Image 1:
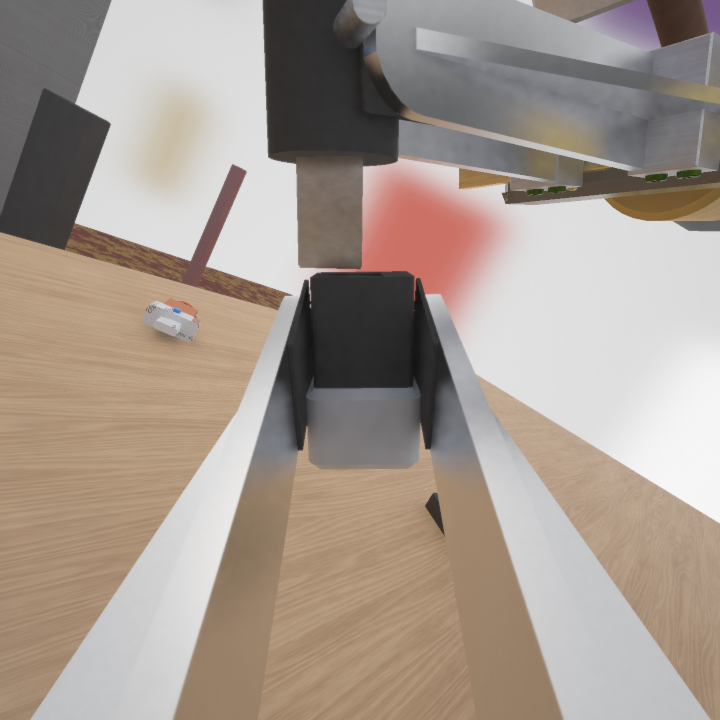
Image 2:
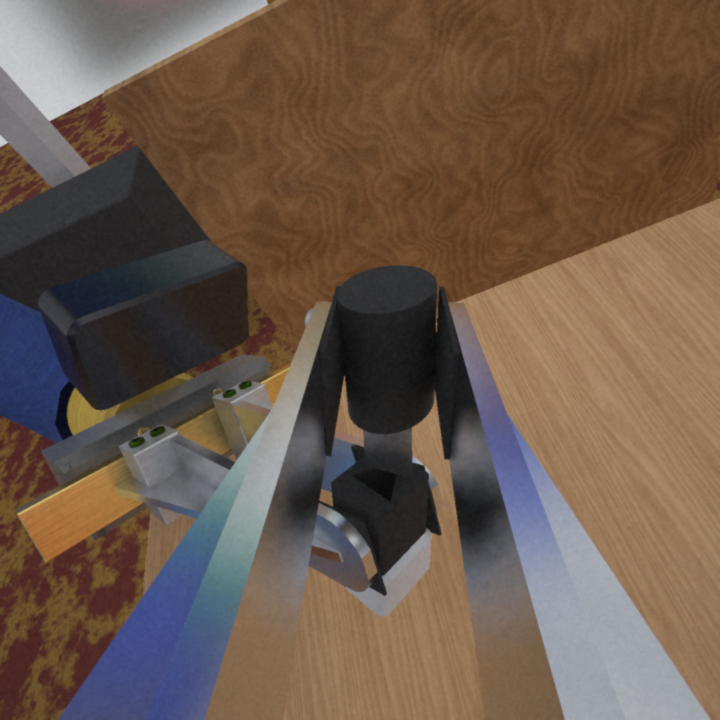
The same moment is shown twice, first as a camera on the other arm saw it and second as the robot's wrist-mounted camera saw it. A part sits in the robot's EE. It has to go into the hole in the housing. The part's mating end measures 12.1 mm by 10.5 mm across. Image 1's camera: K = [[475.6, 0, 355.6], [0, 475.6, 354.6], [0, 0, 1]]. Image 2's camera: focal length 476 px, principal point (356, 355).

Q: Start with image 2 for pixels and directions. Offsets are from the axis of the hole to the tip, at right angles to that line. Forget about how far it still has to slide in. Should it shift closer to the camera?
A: Yes
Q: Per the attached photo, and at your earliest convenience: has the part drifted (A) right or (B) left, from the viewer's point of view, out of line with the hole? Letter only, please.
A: A
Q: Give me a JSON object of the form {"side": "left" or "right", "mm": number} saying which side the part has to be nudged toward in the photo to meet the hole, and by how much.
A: {"side": "left", "mm": 3.3}
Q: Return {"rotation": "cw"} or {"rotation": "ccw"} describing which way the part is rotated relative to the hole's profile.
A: {"rotation": "ccw"}
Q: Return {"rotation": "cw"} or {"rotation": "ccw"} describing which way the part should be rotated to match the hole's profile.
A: {"rotation": "cw"}
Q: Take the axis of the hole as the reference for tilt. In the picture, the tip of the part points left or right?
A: right
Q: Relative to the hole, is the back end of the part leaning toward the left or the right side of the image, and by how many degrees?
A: Toward the left side, 1.6 degrees
